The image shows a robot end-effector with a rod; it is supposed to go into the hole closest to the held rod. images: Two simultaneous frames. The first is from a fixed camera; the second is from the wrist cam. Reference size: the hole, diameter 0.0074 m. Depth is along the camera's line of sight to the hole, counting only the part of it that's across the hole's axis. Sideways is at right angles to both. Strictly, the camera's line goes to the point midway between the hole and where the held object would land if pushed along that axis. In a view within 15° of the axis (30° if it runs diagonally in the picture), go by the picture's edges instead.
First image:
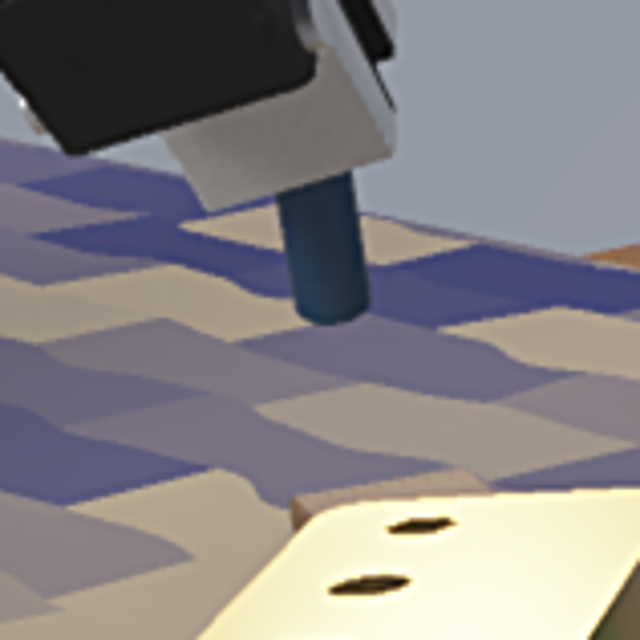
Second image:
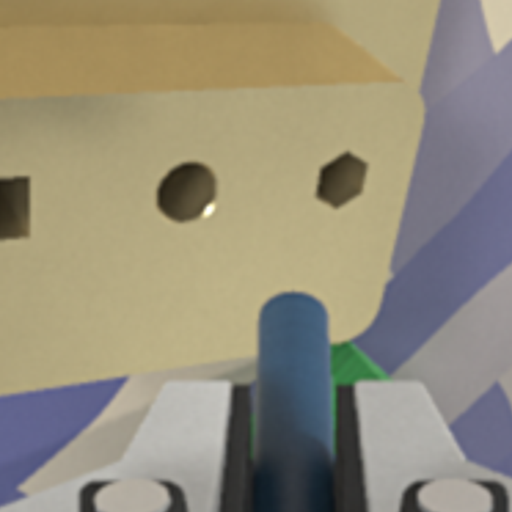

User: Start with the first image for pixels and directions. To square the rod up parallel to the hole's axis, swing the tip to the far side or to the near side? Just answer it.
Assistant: near side
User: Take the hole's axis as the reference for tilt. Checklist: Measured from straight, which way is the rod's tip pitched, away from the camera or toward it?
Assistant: The tip is pitched 26.7° away from the camera.
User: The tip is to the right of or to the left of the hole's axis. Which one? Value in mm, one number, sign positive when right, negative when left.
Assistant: 0.0
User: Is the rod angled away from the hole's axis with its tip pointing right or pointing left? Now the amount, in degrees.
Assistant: right, 1.6°
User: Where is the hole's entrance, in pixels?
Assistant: (369, 585)
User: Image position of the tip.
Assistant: (333, 301)
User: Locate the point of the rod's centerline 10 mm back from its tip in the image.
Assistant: (318, 211)
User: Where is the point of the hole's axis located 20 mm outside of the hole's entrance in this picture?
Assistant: (342, 372)
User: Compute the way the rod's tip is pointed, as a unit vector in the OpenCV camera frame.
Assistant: [0.00, 0.73, 0.68]
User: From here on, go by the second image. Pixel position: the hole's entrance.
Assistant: (187, 193)
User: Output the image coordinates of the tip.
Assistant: (293, 320)
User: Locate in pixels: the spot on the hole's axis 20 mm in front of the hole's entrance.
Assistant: (264, 285)
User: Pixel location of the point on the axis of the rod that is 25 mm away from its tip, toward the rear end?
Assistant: (293, 506)
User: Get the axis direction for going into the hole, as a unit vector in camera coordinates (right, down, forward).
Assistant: [-0.45, -0.64, 0.62]
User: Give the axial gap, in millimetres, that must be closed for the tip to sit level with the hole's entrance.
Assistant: 26.5 mm
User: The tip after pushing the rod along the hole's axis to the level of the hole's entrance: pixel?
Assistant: (187, 193)
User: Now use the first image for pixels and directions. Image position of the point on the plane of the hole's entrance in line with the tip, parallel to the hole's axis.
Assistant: (369, 585)
